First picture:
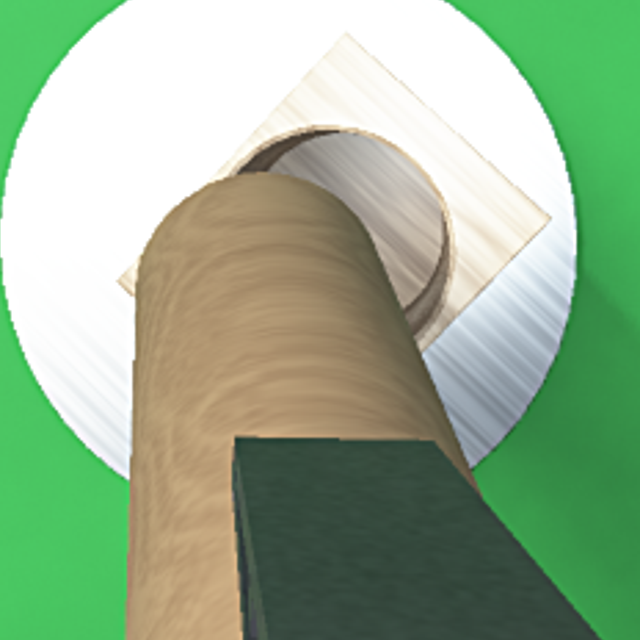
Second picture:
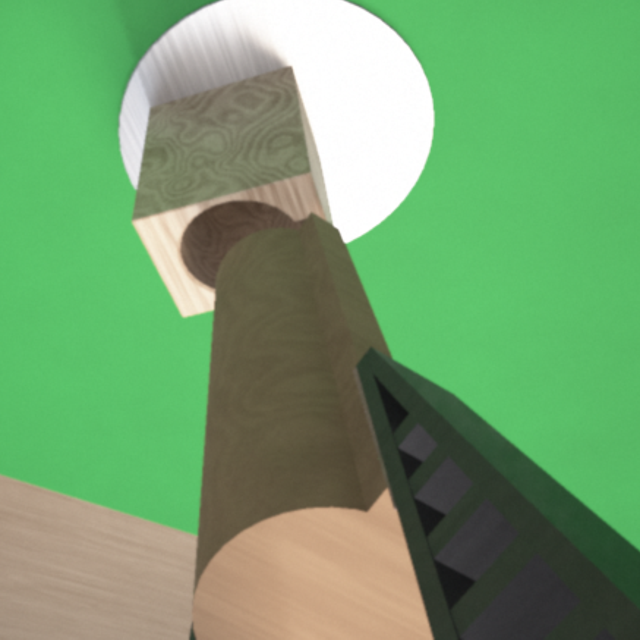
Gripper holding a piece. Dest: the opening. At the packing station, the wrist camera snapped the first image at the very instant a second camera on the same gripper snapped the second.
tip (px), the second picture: (278, 287)
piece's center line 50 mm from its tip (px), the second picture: (293, 394)
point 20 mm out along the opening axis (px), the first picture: (317, 262)
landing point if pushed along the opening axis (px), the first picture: (269, 279)
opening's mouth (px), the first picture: (327, 250)
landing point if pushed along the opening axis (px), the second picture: (275, 251)
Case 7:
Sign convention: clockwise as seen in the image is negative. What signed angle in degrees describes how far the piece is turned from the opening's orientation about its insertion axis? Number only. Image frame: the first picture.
40
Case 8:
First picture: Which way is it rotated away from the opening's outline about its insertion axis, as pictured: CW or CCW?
CCW
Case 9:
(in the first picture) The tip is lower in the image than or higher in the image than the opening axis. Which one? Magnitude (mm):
lower, 4.3 mm
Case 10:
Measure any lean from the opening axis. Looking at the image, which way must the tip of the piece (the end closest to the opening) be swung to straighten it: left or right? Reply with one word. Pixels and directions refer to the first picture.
right
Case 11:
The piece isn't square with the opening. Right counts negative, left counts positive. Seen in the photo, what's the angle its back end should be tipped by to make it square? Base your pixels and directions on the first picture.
10°
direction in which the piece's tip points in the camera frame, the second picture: [0.00, -0.30, 0.96]
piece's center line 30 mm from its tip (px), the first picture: (278, 394)
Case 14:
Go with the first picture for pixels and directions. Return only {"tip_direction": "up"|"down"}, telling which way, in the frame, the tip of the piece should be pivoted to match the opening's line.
{"tip_direction": "down"}
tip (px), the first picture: (258, 290)
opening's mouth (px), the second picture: (242, 251)
